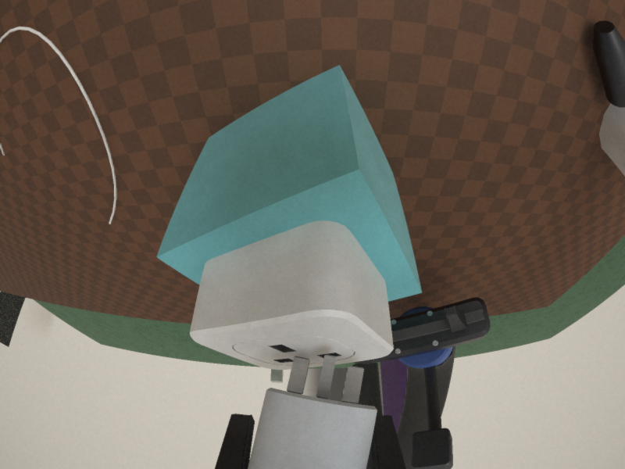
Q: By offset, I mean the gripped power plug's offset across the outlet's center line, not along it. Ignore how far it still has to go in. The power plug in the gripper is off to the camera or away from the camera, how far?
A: To the camera, 5.5 mm.
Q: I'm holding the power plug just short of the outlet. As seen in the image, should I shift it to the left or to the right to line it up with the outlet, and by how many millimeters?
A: To the left, 13.8 mm
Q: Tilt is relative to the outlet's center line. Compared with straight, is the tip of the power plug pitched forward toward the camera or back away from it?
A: The tip is pitched forward toward the camera.
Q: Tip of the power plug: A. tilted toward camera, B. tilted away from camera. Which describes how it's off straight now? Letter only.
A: A
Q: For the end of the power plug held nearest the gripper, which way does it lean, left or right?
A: left
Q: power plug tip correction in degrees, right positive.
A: -11
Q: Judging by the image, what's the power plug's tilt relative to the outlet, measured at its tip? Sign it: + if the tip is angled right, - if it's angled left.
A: 11°
